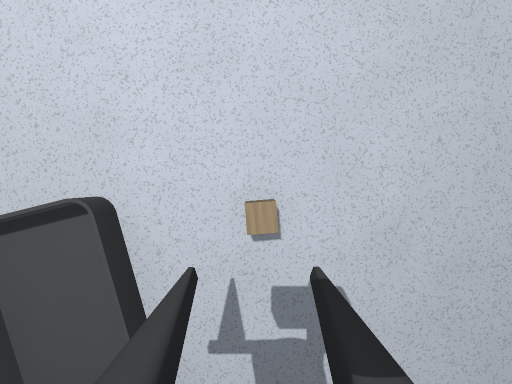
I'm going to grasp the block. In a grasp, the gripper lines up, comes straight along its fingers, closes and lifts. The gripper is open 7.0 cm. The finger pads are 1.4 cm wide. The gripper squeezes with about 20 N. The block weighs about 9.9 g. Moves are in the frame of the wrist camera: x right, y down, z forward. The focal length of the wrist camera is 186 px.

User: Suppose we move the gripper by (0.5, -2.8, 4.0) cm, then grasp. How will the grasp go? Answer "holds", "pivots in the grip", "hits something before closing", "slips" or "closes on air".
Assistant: closes on air

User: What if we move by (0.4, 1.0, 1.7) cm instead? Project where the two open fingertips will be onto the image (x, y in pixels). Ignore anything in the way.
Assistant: (209, 275) and (309, 275)

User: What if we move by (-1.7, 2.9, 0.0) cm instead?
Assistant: (168, 320) and (283, 319)

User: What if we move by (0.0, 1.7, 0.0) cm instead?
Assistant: (196, 299) and (311, 299)

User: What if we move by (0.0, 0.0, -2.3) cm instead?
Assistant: (181, 292) and (325, 291)
